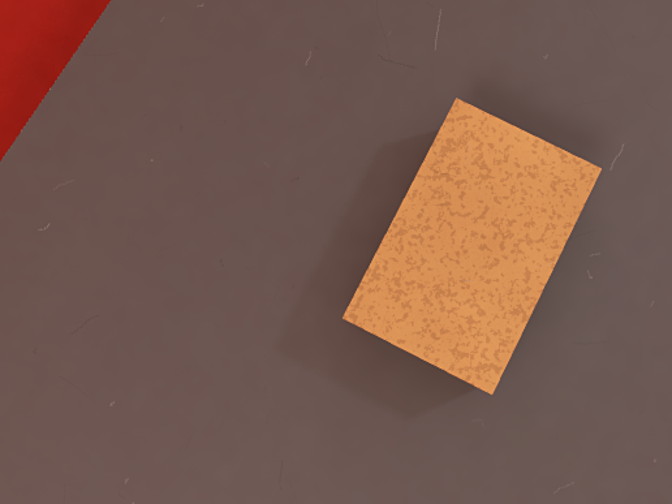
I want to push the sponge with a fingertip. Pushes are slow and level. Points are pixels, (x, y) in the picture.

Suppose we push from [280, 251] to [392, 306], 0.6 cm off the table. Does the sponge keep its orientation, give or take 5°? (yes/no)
no

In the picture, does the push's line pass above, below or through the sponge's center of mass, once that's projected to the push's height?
Below it

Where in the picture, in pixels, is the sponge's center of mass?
[469, 248]
